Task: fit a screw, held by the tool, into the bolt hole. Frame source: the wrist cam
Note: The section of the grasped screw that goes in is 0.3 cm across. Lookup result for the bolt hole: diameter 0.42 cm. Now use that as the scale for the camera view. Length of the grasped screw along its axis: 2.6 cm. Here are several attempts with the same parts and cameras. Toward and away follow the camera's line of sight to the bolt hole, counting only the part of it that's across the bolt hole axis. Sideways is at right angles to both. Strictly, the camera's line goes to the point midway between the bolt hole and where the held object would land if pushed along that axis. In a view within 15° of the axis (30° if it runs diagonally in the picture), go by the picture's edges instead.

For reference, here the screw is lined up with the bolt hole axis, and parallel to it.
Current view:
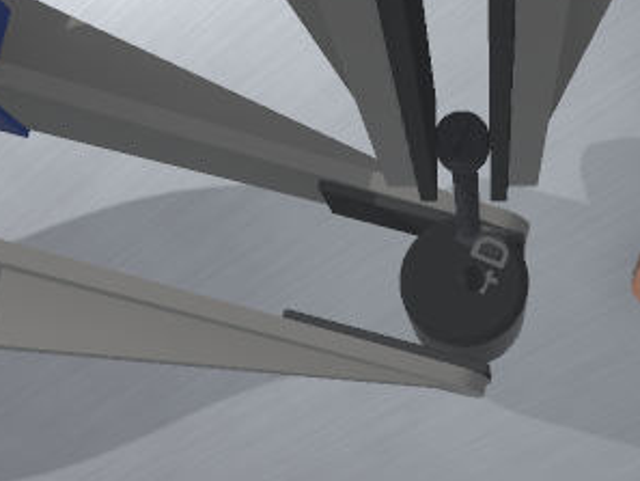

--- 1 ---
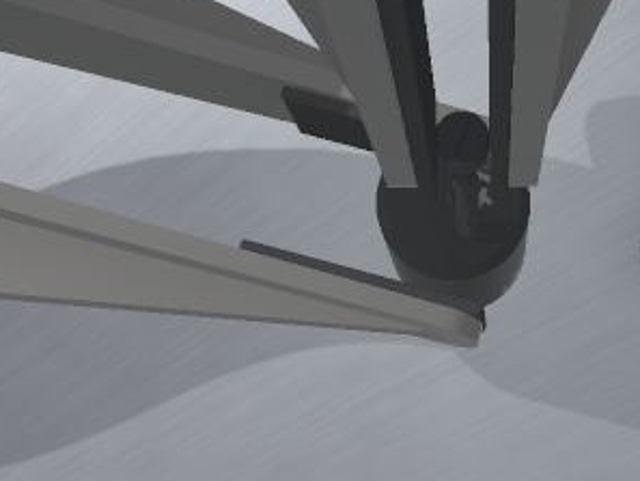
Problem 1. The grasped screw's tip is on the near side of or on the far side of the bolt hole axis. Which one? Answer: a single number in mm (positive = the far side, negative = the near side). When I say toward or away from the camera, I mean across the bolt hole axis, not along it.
-4.2

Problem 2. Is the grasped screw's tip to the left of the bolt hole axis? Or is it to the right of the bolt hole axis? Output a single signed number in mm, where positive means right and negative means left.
0.3

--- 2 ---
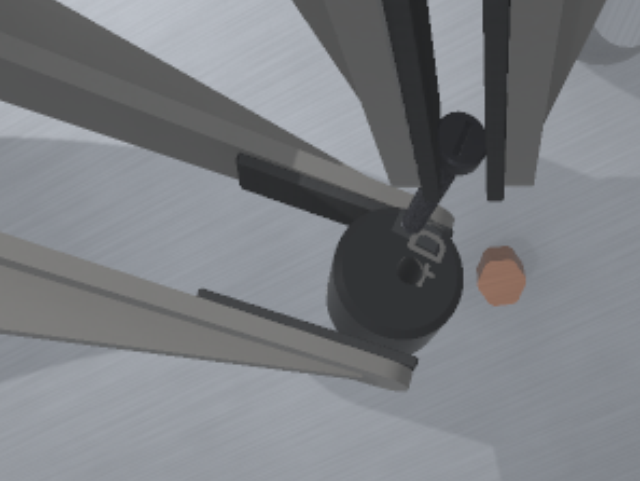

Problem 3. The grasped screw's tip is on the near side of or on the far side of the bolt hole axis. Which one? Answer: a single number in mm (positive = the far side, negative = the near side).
-1.7

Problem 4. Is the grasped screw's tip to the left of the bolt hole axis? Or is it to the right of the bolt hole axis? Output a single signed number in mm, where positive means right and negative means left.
-2.8

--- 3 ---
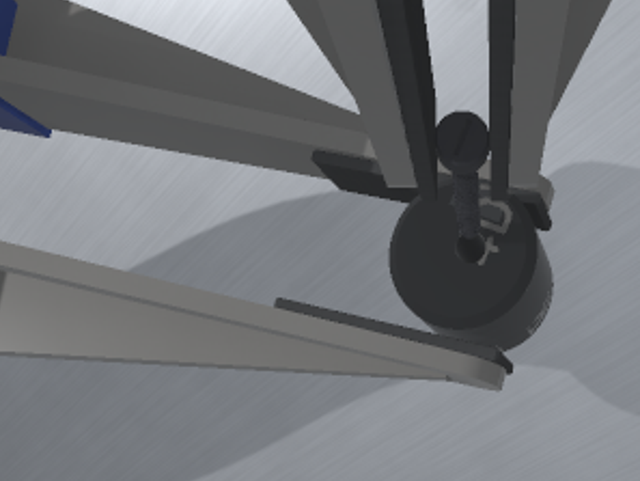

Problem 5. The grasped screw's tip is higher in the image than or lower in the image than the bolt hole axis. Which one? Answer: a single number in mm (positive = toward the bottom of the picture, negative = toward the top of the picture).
-2.1

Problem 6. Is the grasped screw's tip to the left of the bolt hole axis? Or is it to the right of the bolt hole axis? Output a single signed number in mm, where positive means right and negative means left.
0.2

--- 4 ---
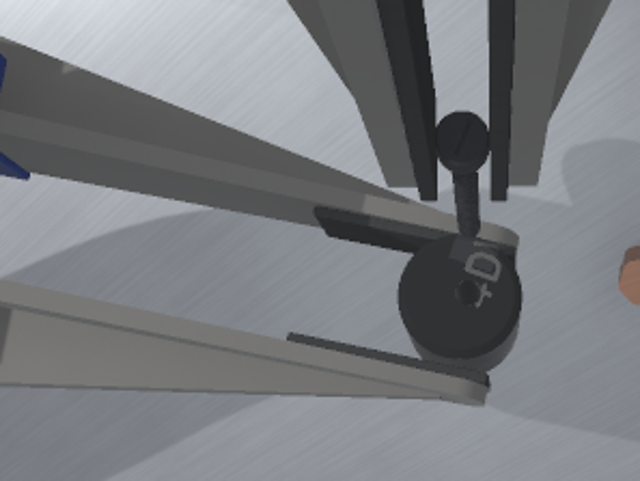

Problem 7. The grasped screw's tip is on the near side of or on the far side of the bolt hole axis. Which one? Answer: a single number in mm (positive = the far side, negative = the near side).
0.8

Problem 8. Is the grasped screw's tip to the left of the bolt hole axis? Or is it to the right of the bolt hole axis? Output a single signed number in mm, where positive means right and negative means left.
1.0

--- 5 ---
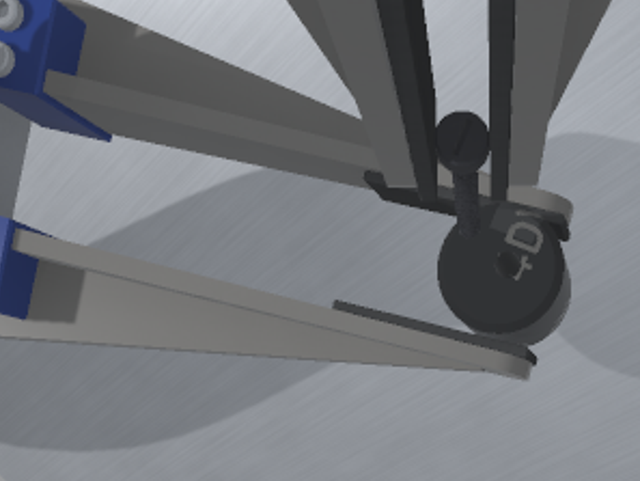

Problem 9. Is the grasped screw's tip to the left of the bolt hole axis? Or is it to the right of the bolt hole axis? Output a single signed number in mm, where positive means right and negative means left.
-2.0

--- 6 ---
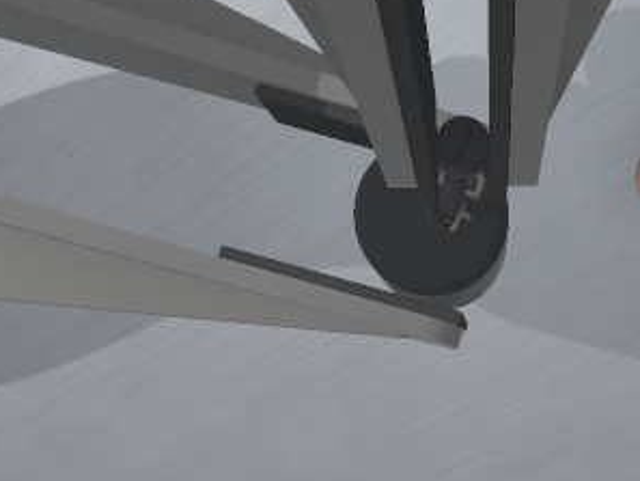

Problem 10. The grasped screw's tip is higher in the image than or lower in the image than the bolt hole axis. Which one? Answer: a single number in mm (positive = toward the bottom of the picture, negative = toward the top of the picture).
-1.0

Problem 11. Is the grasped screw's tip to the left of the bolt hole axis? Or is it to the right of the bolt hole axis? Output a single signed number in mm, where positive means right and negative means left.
1.2

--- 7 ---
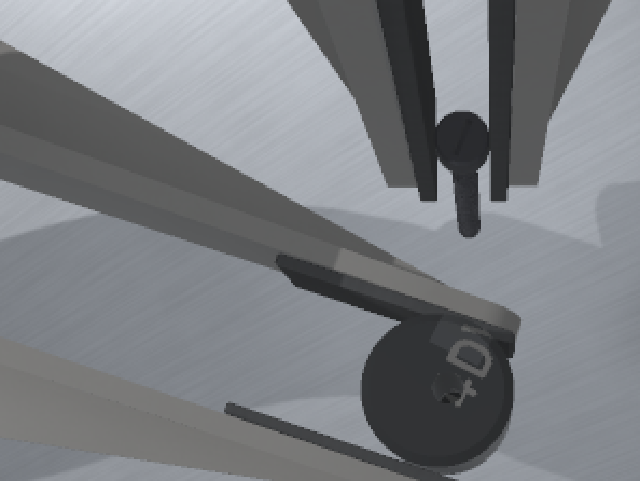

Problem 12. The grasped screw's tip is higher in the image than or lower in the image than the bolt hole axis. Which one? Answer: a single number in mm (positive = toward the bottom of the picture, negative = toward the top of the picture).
-21.0

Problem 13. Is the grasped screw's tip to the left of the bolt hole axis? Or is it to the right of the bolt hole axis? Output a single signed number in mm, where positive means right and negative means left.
2.9
